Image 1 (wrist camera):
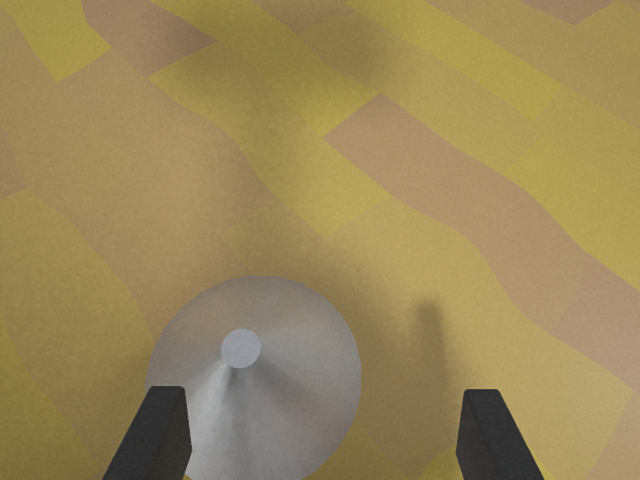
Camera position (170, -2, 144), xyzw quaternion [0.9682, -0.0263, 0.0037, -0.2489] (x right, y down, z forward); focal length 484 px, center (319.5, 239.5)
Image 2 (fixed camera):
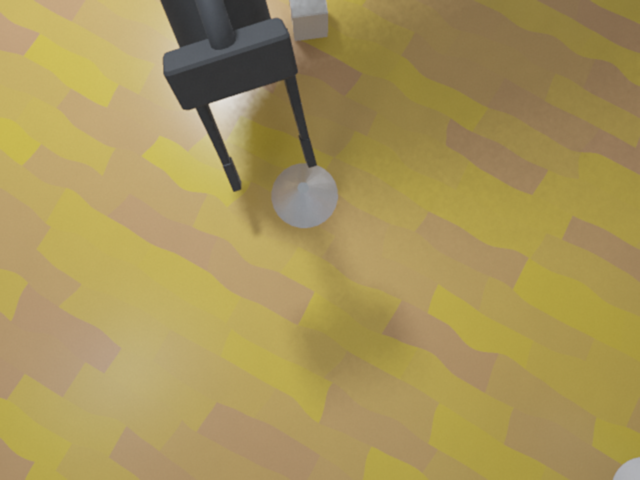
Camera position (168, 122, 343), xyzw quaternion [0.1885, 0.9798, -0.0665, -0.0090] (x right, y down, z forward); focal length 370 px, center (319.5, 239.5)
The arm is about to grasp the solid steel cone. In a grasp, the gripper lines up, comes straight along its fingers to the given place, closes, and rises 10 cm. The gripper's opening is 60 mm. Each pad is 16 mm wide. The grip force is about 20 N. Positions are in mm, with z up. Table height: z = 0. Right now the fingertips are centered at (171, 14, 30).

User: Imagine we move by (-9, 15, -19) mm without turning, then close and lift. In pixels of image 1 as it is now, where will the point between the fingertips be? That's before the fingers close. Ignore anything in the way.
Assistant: (288, 374)

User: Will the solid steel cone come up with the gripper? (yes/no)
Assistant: no

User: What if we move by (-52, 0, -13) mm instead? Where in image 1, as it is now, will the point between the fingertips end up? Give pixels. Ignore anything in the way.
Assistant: (108, 441)

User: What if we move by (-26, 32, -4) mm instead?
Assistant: (219, 299)
